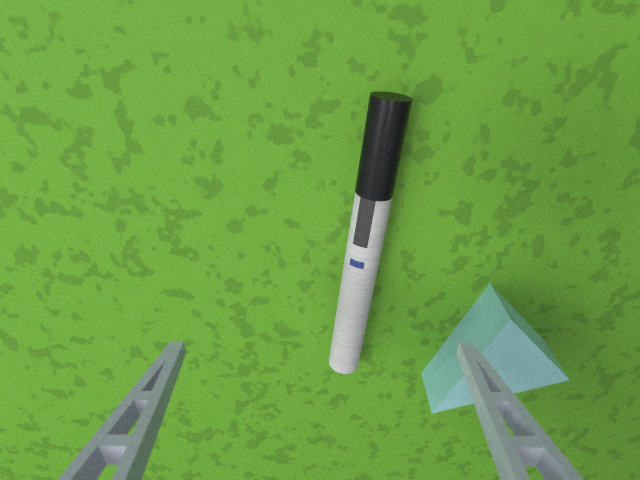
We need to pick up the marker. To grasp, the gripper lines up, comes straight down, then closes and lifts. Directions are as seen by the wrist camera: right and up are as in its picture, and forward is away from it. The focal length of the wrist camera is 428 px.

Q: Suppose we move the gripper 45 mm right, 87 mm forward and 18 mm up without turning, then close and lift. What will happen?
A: It's held firmly, and lifts cleanly.

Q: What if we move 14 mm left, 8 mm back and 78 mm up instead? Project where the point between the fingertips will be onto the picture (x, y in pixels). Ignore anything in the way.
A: [264, 48]

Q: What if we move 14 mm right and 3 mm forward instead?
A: [369, 344]

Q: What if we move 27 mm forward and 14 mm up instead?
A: [320, 285]

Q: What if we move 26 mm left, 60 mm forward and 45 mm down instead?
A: [257, 419]

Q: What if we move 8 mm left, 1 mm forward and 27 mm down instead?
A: [292, 446]

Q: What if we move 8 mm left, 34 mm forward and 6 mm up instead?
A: [297, 305]

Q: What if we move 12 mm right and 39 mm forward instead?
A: [352, 320]

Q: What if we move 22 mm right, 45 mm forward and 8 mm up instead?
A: [378, 296]
